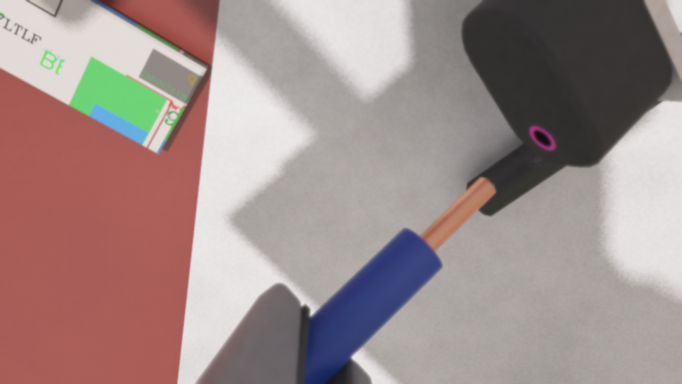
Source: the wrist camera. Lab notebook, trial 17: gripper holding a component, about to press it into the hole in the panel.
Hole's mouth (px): [542, 138]
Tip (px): [489, 183]
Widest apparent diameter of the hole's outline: 23 px
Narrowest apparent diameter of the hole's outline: 11 px
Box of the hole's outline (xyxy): [533, 129, 551, 146]
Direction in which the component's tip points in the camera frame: [0.72, -0.65, 0.22]
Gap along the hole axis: 12.8 mm
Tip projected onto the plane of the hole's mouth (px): [533, 138]
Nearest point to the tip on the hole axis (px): [497, 183]
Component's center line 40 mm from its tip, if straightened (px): [337, 337]
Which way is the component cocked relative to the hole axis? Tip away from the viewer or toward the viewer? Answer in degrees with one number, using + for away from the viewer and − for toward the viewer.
+1
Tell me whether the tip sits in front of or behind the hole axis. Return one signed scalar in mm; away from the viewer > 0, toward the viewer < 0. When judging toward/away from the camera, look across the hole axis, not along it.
+2.6
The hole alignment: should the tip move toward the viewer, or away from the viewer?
Toward
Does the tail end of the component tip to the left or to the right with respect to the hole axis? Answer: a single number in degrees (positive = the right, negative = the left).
-1
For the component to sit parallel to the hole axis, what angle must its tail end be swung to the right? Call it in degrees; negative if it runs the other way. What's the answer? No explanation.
+1
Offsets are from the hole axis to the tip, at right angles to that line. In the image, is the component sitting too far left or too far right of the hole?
Left
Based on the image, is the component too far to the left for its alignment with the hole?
Yes
